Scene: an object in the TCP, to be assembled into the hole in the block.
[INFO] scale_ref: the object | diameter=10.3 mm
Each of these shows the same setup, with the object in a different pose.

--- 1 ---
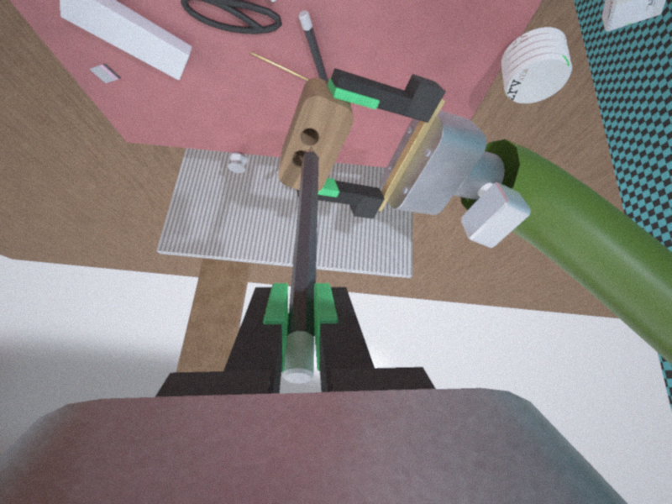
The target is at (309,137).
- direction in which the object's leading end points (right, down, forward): [-0.01, -0.72, 0.69]

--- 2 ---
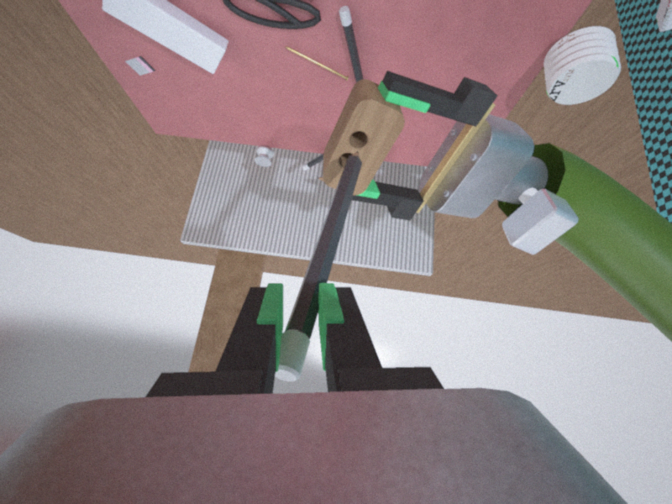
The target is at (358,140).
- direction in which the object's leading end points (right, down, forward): [0.22, -0.70, 0.68]

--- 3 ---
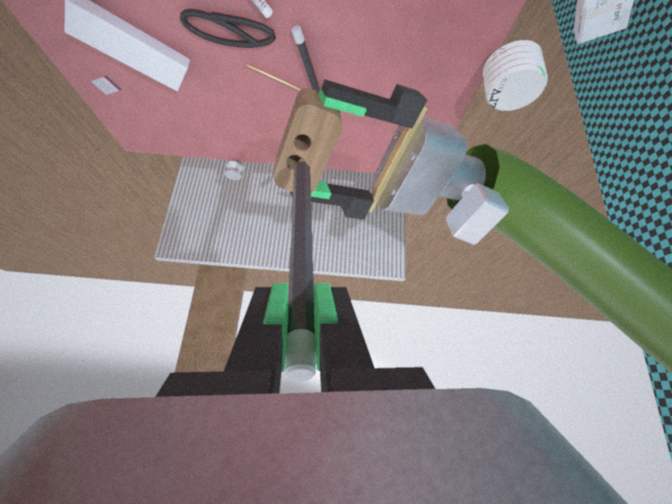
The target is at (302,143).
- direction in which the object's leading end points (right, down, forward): [-0.06, -0.68, 0.73]

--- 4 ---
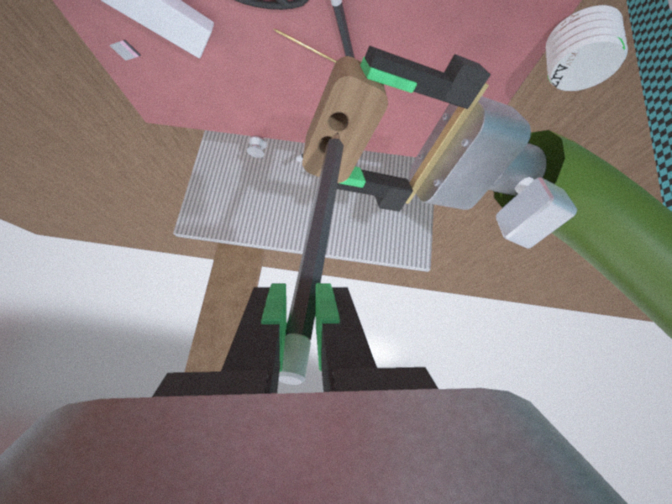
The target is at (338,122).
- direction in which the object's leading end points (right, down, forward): [0.12, -0.77, 0.62]
